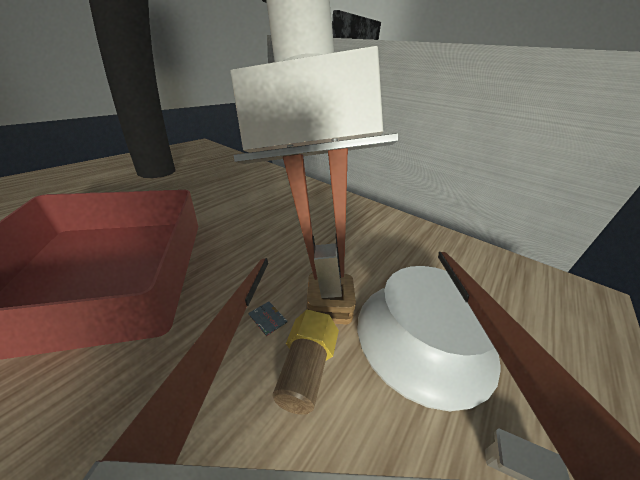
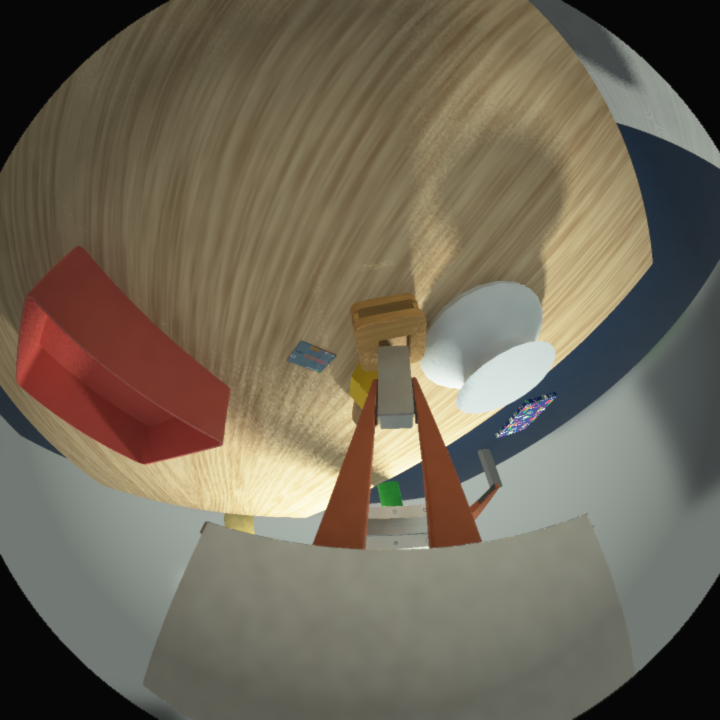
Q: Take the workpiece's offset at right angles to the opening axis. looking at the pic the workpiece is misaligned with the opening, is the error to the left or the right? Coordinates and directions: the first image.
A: to the left

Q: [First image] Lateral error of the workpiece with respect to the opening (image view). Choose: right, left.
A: Left

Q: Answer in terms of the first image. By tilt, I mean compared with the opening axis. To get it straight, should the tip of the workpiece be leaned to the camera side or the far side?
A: Lean it 2° to the camera side.

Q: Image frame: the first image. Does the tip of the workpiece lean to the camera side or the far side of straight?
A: It leans to the far side, by 2°.

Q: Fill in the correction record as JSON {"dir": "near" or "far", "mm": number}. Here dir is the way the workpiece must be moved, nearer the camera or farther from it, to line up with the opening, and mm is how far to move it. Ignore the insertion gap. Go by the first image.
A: {"dir": "far", "mm": 1.9}

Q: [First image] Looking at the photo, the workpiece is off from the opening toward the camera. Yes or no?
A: Yes

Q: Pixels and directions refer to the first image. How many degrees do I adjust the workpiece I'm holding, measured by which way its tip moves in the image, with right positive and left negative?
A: -11°

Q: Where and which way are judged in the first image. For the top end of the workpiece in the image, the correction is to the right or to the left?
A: right

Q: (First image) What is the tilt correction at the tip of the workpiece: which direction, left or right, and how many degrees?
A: Left, 11°
